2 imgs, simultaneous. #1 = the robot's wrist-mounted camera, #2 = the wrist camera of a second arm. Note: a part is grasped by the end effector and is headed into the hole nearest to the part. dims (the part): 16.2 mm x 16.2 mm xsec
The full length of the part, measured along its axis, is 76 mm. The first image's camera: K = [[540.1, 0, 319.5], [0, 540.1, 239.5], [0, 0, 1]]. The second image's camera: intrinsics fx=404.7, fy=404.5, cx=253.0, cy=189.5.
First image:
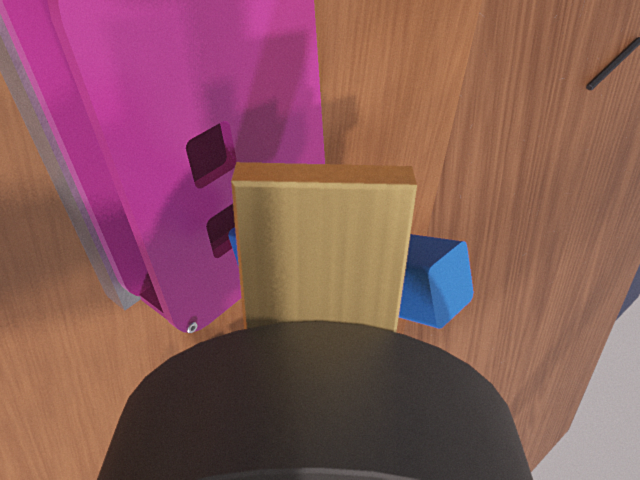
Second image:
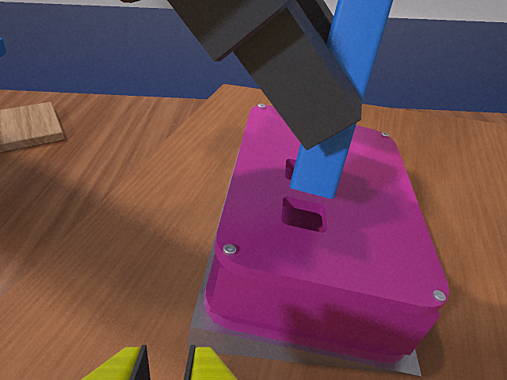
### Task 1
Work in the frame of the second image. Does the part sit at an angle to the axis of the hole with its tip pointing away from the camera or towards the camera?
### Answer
Towards
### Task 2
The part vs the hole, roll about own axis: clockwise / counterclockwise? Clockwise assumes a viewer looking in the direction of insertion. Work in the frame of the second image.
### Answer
Clockwise
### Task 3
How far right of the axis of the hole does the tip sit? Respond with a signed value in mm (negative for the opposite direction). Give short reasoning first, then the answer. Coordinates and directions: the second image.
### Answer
Tip at (312, 187), hole at (304, 213)
Gap along the axis ≈ 12.4 mm
Pushed straight in, it lands at (303, 213)
Its miss has a component of 1.3 px left
Scale that way ≈ 2.63 px/mm
Offset = 1.3 / 2.63 = 0.5 mm
So: -0.5
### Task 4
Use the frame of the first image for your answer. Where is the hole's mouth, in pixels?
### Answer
(229, 228)
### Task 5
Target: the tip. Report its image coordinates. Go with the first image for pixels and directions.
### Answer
(253, 243)
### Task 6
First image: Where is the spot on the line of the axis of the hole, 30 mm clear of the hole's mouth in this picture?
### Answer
(293, 264)
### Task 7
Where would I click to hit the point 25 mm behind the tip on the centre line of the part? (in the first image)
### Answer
(304, 254)
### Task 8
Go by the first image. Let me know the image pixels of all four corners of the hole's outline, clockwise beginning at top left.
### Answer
(204, 222), (243, 195), (251, 234), (215, 261)
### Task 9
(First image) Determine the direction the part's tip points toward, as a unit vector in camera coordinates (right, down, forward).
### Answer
[-0.70, -0.12, 0.71]
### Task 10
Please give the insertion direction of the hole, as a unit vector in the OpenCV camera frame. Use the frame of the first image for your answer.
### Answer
[-0.76, -0.39, 0.52]
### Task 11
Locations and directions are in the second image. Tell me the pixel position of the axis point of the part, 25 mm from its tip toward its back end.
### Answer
(330, 120)
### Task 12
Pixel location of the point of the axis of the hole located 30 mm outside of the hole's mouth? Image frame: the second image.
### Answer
(328, 147)
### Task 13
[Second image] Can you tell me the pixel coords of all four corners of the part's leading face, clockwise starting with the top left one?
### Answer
(292, 177), (333, 188), (334, 199), (288, 187)
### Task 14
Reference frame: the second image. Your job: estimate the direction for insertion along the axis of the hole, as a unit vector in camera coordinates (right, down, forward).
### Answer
[-0.20, 0.79, 0.59]
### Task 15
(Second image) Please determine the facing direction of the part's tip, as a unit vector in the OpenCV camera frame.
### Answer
[-0.22, 0.93, 0.29]
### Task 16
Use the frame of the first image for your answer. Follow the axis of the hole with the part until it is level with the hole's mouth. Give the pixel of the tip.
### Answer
(228, 229)
